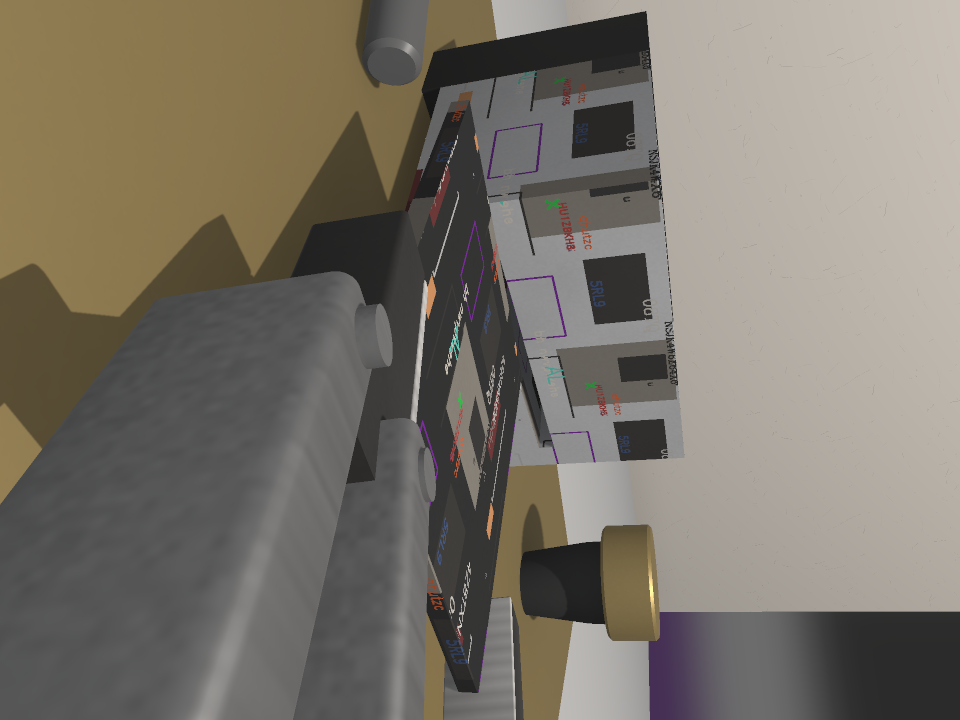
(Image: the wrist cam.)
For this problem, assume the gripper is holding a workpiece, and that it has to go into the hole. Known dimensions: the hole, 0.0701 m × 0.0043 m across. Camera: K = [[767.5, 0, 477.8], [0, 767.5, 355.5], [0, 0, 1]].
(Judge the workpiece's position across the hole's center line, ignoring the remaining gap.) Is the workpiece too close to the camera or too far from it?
Too close

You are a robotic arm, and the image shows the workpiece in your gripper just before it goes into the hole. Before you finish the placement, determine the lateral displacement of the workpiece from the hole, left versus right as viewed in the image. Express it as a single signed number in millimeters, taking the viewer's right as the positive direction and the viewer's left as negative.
-10.3 mm

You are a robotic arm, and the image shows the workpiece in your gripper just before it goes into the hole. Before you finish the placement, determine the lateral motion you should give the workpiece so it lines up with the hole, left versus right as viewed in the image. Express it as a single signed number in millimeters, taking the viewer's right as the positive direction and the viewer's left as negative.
+10.3 mm

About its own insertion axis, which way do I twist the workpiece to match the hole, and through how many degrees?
Counterclockwise, through 3 degrees.

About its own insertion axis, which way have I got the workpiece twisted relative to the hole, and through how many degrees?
Clockwise, through 3 degrees.

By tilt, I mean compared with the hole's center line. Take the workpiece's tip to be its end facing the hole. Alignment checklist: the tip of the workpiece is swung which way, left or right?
right

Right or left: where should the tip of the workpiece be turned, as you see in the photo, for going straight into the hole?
left

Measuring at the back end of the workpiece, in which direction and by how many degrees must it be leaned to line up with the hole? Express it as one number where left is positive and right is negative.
-2°

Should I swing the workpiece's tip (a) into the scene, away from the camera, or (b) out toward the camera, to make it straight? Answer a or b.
b
